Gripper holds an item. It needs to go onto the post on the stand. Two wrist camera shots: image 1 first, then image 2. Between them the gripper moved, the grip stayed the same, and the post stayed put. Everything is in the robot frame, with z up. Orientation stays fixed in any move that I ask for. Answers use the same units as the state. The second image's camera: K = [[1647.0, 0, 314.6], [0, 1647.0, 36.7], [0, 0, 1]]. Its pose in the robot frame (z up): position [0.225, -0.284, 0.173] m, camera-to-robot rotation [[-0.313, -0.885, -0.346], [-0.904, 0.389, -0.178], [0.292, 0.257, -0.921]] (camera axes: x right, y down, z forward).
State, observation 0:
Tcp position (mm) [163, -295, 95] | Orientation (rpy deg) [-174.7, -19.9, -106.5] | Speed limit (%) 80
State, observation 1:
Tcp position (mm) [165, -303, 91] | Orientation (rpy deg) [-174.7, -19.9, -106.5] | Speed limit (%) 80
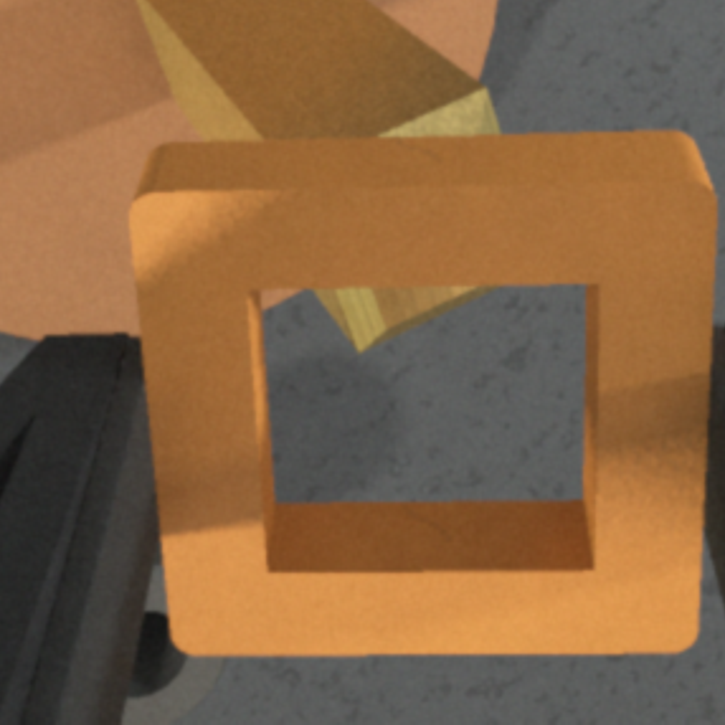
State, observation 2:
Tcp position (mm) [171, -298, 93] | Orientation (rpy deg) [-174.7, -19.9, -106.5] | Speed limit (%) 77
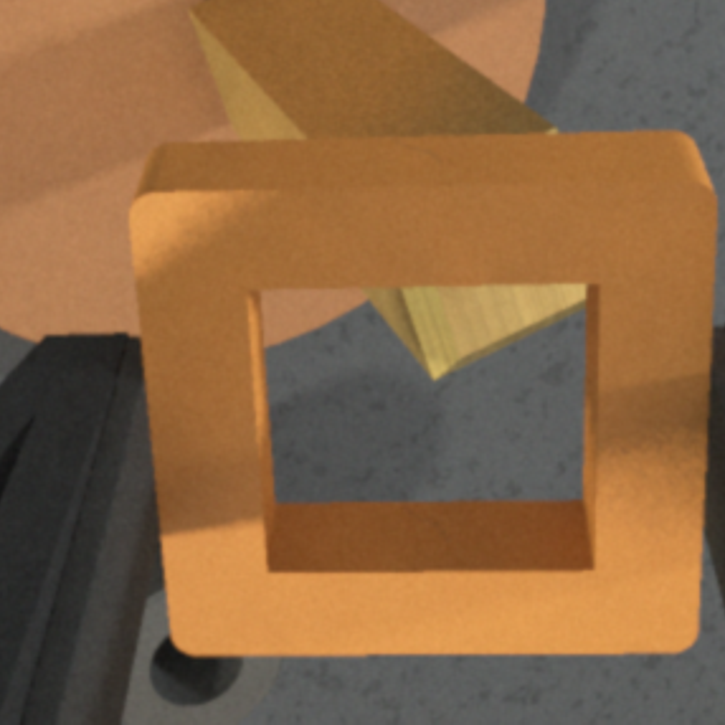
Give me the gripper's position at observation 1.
[165, -303, 91]
